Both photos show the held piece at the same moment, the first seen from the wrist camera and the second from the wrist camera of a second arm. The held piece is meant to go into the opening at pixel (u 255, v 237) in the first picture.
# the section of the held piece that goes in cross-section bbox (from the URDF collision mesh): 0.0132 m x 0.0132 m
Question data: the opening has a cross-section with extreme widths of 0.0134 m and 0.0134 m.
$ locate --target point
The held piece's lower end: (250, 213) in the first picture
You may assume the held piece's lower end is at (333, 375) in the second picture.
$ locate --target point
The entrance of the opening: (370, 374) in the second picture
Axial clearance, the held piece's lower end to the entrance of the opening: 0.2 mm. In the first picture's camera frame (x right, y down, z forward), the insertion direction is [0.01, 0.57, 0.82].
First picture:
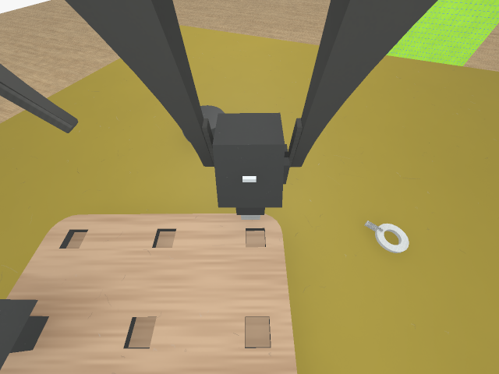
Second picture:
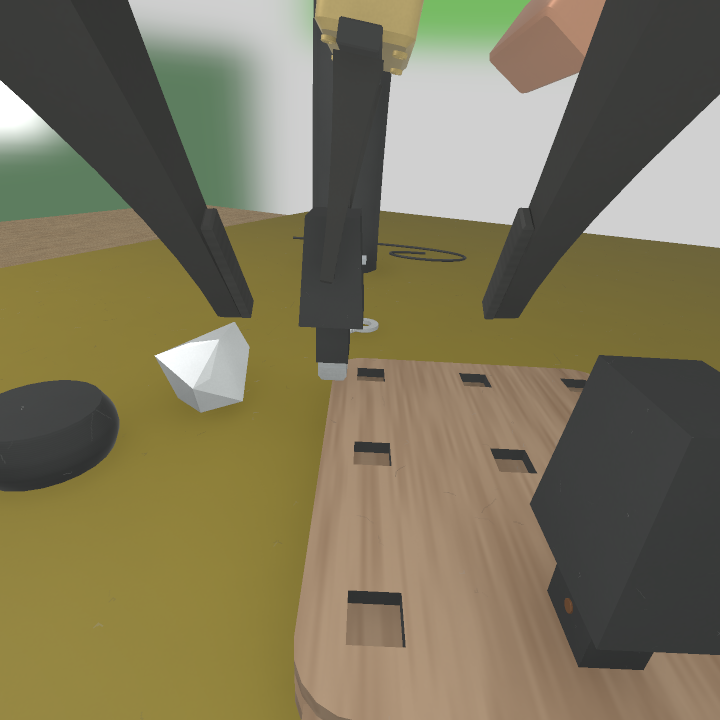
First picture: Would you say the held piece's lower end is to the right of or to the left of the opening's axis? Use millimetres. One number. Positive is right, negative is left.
-3.6
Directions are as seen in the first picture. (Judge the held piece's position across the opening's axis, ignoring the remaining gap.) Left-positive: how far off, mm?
3.6 mm
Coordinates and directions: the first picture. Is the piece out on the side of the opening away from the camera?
Yes
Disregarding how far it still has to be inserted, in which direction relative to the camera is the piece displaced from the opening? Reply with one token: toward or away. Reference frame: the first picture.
away
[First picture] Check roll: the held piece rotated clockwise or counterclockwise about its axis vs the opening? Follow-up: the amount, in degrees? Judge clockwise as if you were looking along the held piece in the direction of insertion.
clockwise, 1°
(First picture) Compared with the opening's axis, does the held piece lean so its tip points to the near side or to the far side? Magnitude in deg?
near side, 1°
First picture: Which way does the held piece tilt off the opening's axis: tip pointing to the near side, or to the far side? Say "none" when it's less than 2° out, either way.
none
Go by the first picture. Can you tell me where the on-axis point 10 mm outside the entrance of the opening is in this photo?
(255, 231)
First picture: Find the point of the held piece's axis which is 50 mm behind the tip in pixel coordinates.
(249, 168)
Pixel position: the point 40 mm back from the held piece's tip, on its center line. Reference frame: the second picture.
(334, 295)
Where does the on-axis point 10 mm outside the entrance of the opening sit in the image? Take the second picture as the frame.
(372, 356)
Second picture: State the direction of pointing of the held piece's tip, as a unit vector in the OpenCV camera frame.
[-0.04, 0.89, 0.45]
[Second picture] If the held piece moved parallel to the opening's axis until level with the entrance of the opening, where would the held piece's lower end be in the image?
(333, 375)
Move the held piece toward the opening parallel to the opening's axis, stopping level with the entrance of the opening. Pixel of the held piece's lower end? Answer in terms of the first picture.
(250, 213)
